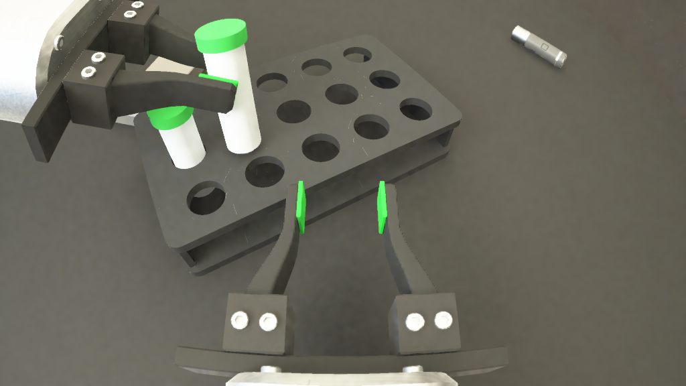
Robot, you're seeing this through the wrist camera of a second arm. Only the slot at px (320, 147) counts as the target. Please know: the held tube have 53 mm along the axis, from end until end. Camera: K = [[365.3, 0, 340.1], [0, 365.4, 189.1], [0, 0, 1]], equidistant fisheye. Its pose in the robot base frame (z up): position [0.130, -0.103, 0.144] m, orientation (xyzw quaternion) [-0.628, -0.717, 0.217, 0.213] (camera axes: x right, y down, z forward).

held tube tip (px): (244, 143)
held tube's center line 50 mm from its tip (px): (221, 37)
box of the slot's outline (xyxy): [301, 133, 339, 161]
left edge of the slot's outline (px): (301, 149)
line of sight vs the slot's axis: 42°
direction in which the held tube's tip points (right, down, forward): [0.00, 0.66, 0.75]
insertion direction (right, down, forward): [-0.03, 0.58, 0.82]
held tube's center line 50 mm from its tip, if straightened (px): (222, 44)
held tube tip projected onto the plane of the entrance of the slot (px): (245, 146)
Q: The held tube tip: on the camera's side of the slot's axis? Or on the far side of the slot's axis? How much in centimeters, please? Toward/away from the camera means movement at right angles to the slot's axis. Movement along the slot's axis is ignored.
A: far side, 0.67 cm
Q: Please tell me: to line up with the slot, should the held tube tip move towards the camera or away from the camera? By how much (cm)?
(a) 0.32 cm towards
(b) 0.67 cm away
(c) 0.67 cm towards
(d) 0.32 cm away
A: c
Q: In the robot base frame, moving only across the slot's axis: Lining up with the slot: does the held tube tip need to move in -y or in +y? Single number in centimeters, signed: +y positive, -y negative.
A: 3.28
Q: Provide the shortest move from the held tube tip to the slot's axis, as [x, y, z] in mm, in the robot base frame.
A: [-3.8, 32.8, 0.0]
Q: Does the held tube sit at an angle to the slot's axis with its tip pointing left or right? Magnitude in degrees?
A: right, 1°
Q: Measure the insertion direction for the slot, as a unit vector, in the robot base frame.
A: [0.00, 0.00, -1.00]
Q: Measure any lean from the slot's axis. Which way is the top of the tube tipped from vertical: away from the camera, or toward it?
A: away
